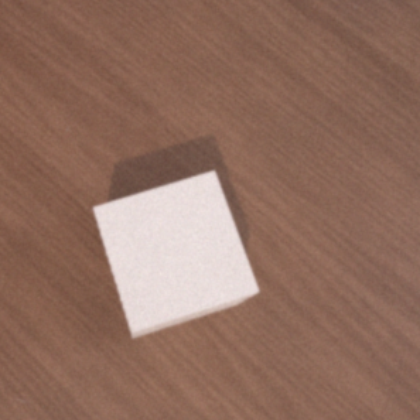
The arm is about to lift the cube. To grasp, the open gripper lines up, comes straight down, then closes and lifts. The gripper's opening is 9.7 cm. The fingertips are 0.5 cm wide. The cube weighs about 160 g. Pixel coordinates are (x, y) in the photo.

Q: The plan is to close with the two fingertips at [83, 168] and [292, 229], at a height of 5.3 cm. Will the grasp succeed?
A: No
